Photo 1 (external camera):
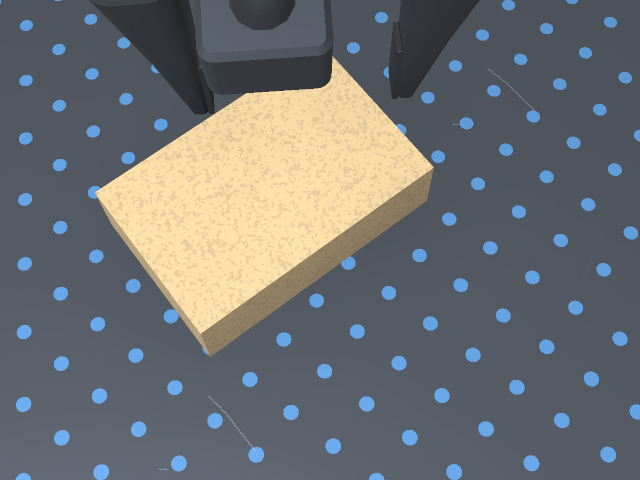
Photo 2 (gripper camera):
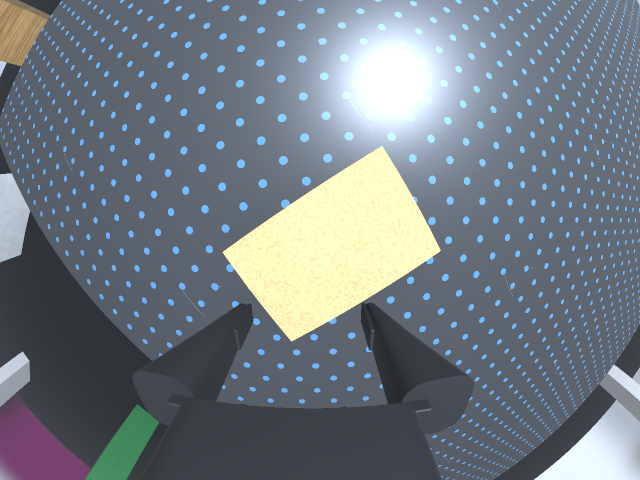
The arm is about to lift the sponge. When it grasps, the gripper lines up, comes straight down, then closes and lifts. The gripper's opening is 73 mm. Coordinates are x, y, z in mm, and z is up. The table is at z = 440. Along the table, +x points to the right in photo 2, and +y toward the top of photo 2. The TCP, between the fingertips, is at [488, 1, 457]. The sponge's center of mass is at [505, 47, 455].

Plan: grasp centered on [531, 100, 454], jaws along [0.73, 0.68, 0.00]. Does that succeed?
No
